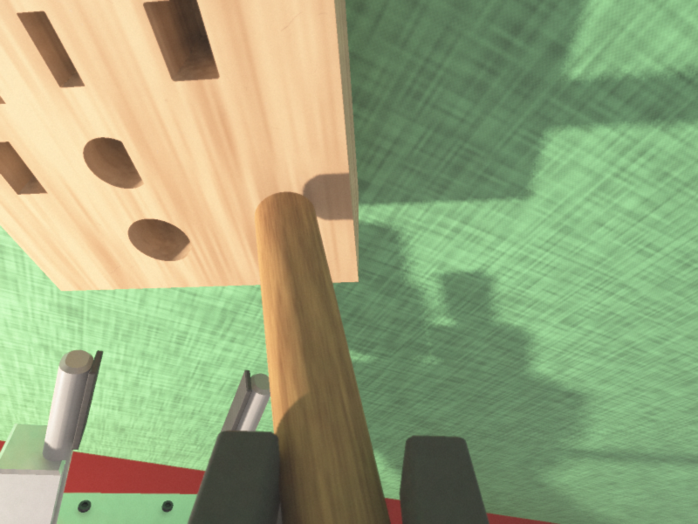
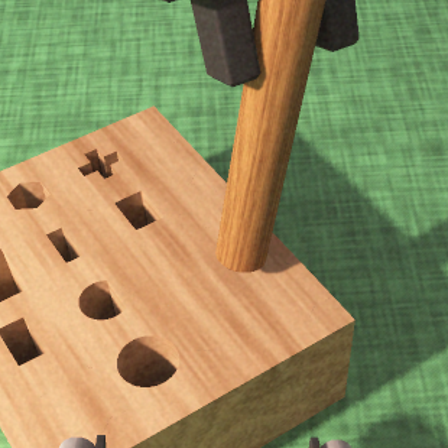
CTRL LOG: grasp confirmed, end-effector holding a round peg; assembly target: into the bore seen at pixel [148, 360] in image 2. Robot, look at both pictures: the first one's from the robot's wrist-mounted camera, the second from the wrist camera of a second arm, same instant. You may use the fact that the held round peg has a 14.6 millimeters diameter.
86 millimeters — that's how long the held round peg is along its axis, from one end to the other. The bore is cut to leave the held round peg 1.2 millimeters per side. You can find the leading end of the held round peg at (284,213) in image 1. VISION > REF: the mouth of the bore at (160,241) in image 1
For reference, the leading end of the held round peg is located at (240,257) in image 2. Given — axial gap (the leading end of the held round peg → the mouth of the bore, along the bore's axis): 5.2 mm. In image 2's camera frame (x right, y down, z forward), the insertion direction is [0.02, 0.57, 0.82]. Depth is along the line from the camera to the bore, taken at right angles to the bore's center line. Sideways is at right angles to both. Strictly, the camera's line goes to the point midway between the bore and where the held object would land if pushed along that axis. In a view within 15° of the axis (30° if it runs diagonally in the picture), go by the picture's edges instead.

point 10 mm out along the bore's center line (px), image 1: (148,268)
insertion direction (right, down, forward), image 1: [0.02, -0.75, 0.67]
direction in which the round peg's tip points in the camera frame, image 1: [-0.21, -0.71, 0.67]
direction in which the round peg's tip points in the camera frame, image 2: [-0.17, 0.67, 0.72]
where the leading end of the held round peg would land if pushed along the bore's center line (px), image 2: (241,269)
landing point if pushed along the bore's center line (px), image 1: (287,199)
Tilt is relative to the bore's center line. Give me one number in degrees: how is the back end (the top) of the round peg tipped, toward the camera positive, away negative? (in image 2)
-6°
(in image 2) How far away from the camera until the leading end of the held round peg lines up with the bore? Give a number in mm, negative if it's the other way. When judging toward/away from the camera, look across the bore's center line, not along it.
-28.1
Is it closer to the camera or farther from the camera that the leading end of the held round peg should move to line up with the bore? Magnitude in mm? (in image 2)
28.1 mm closer
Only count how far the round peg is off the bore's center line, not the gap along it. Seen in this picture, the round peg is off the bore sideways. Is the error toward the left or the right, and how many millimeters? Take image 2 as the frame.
Toward the right, 29.0 mm
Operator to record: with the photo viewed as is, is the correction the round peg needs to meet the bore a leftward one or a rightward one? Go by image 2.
Leftward
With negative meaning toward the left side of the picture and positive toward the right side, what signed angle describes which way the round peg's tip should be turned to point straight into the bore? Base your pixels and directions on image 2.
+11°
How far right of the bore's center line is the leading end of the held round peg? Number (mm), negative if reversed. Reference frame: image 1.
27.4
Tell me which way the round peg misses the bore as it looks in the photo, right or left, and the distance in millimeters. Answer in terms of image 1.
Right, 27.4 millimeters
